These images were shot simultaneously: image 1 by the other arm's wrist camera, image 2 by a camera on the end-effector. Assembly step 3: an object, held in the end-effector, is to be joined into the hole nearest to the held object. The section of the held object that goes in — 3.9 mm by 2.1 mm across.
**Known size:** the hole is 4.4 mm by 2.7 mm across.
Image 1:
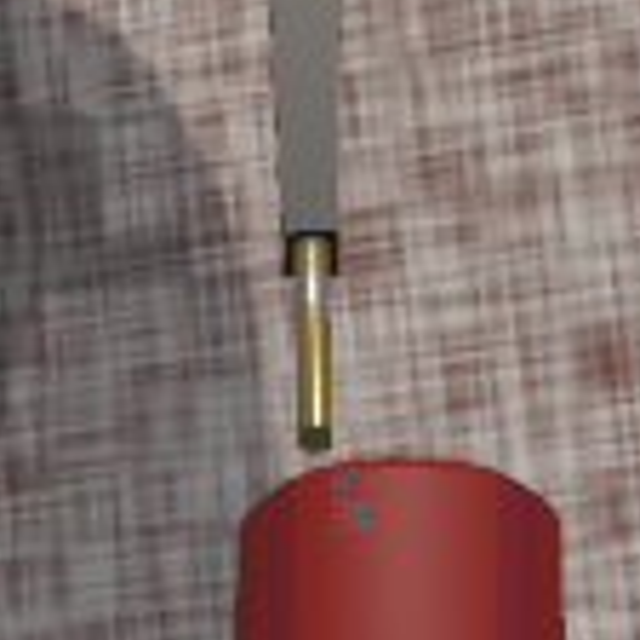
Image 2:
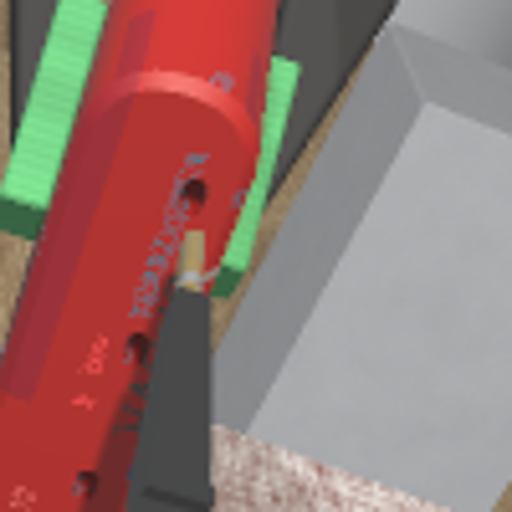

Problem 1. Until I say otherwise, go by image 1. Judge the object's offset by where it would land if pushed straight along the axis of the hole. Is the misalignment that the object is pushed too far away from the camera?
Yes
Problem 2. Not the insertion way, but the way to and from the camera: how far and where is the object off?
1.1 mm too far from the camera
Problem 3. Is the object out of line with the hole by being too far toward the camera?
No
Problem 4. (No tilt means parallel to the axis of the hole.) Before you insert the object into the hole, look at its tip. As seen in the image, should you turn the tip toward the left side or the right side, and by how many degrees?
The left side, 2 degrees
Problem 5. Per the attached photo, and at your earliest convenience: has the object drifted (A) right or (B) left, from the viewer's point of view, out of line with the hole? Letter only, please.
B
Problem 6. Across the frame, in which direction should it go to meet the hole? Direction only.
right
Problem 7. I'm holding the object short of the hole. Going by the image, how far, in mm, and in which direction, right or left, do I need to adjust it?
1.0 mm, right
